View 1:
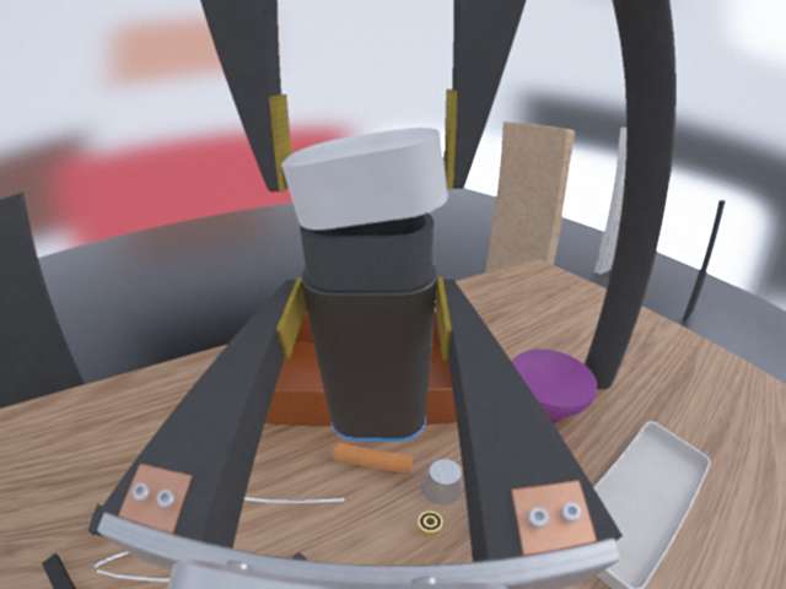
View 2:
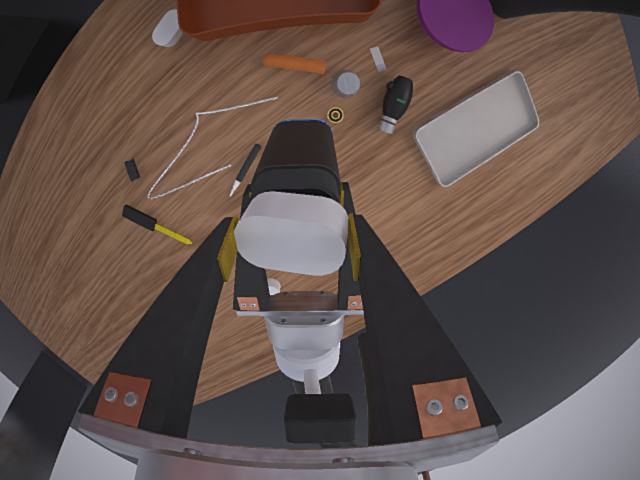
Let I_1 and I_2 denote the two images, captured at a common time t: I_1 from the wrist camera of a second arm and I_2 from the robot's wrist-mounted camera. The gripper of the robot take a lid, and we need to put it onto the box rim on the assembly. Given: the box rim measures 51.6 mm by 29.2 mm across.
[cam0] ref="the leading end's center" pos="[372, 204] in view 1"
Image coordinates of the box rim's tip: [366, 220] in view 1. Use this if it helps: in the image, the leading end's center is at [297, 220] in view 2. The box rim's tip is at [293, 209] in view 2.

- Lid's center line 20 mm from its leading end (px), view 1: [361, 153]
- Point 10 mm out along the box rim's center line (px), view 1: [365, 196]
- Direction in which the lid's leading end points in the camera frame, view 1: [0.16, 0.79, 0.59]
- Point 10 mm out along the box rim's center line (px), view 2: [292, 219]
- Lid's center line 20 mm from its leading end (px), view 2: [289, 243]
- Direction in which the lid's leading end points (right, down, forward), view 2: [0.13, -0.62, 0.77]
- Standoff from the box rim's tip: 7.7 mm
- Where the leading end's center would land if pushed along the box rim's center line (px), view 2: [298, 212]
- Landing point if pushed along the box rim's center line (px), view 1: [372, 223]
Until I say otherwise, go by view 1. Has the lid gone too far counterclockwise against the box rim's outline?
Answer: No
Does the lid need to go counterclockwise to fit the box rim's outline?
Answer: Yes
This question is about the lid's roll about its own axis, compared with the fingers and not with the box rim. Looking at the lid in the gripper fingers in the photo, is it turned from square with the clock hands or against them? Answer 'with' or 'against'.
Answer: with
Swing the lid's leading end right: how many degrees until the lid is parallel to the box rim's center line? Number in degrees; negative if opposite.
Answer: -9.3
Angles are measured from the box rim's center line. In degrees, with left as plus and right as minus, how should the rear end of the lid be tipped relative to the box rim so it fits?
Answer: -9.3°
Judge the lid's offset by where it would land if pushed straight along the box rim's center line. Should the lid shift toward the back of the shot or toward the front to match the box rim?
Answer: Toward the back
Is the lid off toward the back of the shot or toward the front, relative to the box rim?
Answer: Toward the front
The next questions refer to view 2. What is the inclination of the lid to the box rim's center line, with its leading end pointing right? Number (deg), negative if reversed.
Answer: 9.2
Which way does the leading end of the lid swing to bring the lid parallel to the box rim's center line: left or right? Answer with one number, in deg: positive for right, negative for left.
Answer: -9.2
